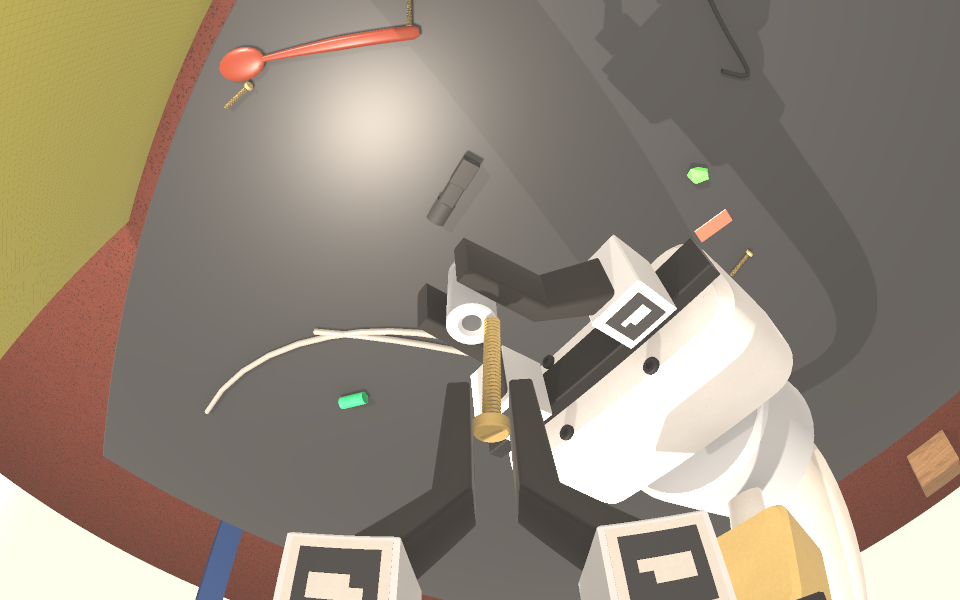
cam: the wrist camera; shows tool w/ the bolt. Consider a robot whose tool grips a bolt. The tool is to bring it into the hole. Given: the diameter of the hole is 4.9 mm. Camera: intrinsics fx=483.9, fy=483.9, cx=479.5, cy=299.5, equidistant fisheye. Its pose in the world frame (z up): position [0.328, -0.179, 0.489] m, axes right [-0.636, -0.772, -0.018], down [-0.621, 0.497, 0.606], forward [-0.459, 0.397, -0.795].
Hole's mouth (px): [471, 325]
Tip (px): [492, 321]
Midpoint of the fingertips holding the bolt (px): [490, 406]
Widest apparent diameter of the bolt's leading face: 16 px
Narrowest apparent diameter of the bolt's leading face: 11 px
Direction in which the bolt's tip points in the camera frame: [0.02, -0.69, 0.72]
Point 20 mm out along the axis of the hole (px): [473, 384]
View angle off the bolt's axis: 46.5 degrees
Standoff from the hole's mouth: 0 mm
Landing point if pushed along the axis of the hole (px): [491, 320]
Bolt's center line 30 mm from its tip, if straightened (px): [499, 417]
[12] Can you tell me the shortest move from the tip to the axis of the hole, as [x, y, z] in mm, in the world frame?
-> [1.9, 4.6, 0.3]
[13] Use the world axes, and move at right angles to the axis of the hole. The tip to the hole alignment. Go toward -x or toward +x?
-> +x
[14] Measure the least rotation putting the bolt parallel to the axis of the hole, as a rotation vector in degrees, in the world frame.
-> [8, 5, 0]
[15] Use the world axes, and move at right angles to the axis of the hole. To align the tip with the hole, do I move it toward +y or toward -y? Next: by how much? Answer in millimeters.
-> +y, 5 mm
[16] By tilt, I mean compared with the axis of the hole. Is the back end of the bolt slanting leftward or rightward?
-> It slants leftward.
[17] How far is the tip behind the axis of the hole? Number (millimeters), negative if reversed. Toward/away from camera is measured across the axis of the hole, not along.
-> -1
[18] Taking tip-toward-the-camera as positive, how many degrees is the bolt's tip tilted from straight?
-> 9.2 degrees
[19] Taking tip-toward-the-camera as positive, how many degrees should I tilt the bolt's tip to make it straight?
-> -9.2 degrees
